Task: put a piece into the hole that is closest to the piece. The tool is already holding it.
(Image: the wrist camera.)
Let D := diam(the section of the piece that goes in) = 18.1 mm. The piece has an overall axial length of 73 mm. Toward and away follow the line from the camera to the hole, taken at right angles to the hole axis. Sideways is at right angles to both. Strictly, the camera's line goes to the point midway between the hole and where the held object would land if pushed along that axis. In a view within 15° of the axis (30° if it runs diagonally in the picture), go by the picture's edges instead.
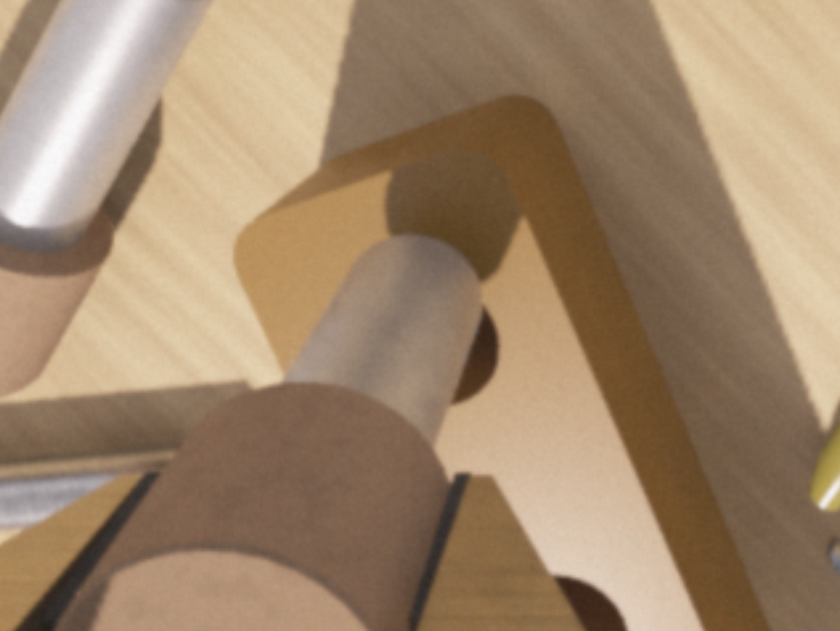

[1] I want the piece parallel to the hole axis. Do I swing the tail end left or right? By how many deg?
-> Left, 7 degrees

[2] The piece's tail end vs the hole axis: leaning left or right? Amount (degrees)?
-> Right, 7 degrees

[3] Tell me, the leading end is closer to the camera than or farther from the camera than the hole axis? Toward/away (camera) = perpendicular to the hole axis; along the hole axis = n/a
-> Closer

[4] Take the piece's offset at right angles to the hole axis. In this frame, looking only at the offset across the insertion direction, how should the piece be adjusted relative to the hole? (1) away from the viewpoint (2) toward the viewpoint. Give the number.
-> 1

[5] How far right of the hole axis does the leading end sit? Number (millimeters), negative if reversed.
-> -5.5

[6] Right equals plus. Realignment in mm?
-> 5.5 mm

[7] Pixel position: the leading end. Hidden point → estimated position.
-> (414, 296)

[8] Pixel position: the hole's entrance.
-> (431, 342)

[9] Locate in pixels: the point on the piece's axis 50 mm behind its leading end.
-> (304, 526)

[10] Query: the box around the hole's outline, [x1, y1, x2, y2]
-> [363, 275, 500, 406]

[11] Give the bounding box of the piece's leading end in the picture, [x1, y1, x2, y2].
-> [354, 240, 474, 351]

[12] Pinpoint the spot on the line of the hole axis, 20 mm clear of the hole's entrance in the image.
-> (377, 415)

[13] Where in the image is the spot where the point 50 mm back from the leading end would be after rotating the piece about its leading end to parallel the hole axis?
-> (234, 516)

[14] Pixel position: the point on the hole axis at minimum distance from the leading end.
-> (416, 361)

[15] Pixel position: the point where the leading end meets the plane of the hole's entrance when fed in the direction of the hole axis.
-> (429, 278)
